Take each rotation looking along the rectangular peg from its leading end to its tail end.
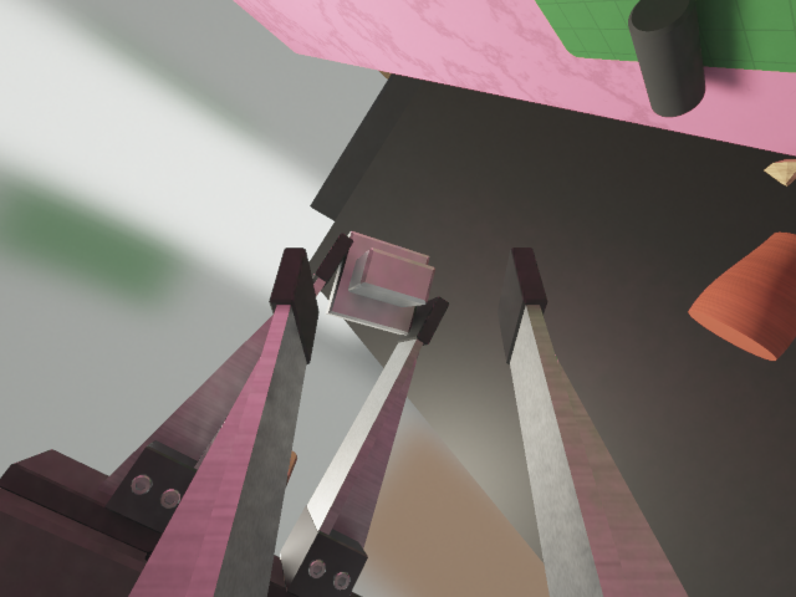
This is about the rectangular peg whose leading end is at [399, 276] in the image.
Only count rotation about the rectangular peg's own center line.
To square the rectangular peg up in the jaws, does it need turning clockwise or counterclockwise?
Clockwise

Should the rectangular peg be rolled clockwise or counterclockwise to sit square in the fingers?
Clockwise

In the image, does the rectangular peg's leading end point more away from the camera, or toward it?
Toward
